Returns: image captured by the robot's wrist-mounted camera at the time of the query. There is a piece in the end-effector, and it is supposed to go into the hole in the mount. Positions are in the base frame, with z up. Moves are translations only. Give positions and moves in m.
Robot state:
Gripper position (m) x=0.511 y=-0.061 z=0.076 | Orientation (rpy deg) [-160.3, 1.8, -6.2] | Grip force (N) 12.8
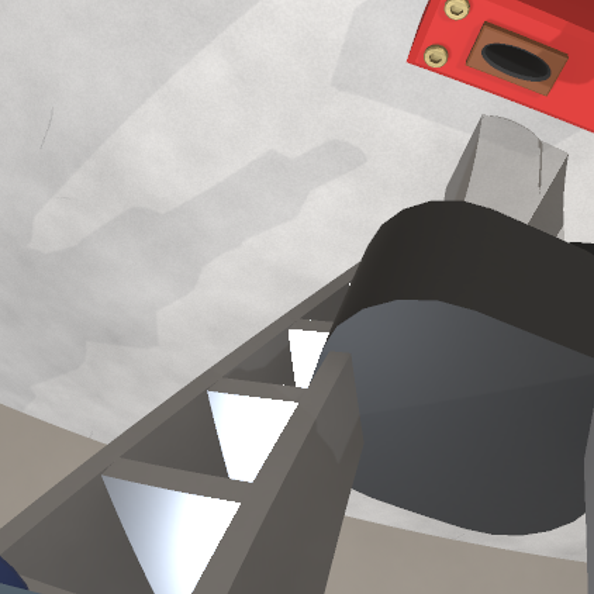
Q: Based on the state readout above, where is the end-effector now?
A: x=0.511 y=-0.061 z=0.076
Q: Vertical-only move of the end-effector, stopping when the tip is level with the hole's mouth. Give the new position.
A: x=0.511 y=-0.061 z=0.061
